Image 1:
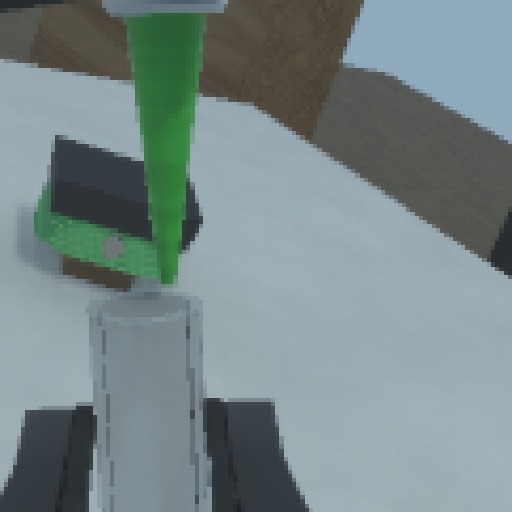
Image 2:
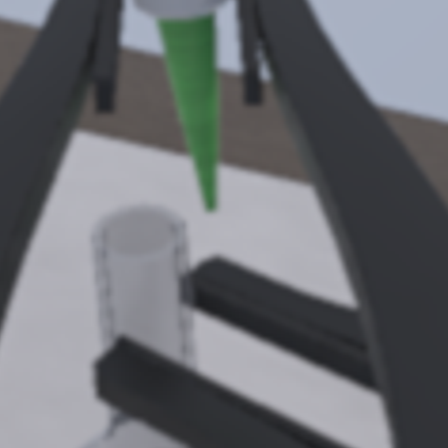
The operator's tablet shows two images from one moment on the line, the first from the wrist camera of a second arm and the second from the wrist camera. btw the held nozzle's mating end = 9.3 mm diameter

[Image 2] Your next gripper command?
Swing the held nozzle's rear end 3° right and 6° closer to the camera, pivoting on its tip. Shift the held nozzle 10.8 mm left and 4.5 mm farther from the camera. Then guide it straight in.
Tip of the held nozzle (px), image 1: (167, 284)
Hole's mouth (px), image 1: (143, 305)
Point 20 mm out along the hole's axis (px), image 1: (134, 149)
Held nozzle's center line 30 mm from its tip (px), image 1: (165, 26)
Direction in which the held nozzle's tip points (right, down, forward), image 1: [0.01, 0.99, 0.12]
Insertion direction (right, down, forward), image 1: [0.06, 0.97, 0.22]
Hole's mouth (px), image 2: (138, 232)
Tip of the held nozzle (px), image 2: (211, 209)
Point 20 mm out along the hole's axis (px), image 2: (128, 111)
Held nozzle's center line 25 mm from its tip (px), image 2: (190, 46)
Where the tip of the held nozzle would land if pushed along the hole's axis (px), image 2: (213, 244)
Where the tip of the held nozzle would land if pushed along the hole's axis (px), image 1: (170, 332)

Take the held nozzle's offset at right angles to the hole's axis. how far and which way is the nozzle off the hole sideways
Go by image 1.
3.0 mm right

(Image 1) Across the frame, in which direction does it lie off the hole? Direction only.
right

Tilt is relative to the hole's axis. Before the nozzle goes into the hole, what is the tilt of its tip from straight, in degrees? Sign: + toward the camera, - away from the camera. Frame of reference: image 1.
+6°

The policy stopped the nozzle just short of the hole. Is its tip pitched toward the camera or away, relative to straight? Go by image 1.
Its tip is pitched toward the camera.
